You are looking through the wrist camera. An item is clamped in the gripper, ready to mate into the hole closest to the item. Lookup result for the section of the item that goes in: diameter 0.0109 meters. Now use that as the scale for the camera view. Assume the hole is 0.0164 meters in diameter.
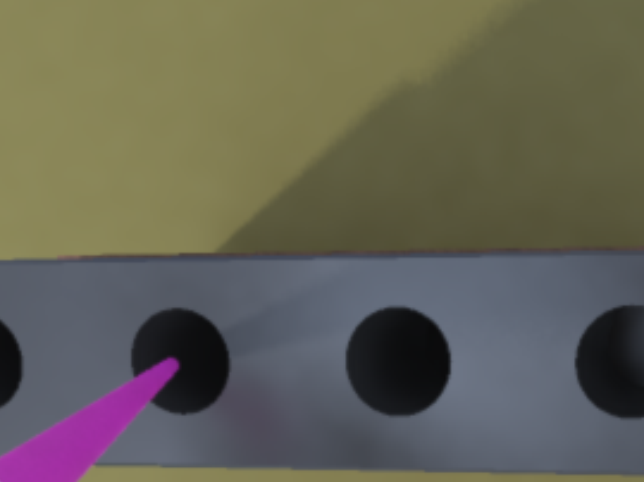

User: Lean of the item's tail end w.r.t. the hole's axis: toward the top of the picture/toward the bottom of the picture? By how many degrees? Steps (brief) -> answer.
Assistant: Tip at (172, 364)
30 mm back along its center line: (74, 444)
If it were straight, that would be at (78, 380)
The difference has a component of 62.8 px toward the bottom of the picture
At about 7.58 px/mm, that's 62.8 / 7.58 = 8.3 mm
Its tail end leans asin(8.3 / 30) = 16° that way, so its tip points toward the top of the picture
=> 16° down
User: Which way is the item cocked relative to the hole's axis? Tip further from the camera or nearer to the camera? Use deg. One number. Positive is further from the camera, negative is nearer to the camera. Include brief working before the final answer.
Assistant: Tip at (172, 364)
30 mm back along its center line: (74, 444)
If it were straight, that would be at (78, 380)
The difference has a component of 22.5 px further from the camera
At about 6.79 px/mm, that's 22.5 / 6.79 = 3.3 mm
Its tail end leans asin(3.3 / 30) = 6° that way, so its tip points nearer to the camera
=> -6
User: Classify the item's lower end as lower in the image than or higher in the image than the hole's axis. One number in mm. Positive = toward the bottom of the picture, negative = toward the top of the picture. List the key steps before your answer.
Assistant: Tip at (172, 364), hole at (180, 361)
Gap along the axis ≈ 0.5 mm
Pushed straight in, it lands at (173, 364)
Its miss has a component of 1.4 px toward the bottom of the picture
Scale that way ≈ 6.57 px/mm
Offset = 1.4 / 6.57 = 0.2 mm
=> 0.2
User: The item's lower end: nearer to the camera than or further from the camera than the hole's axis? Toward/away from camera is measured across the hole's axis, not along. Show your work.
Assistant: Tip at (172, 364), hole at (180, 361)
Gap along the axis ≈ 0.5 mm
Pushed straight in, it lands at (173, 364)
Its miss has a component of 7.0 px further from the camera
Scale that way ≈ 5.98 px/mm
Offset = 7.0 / 5.98 = 1.2 mm
=> Further
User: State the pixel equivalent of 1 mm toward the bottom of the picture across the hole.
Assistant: 6.6
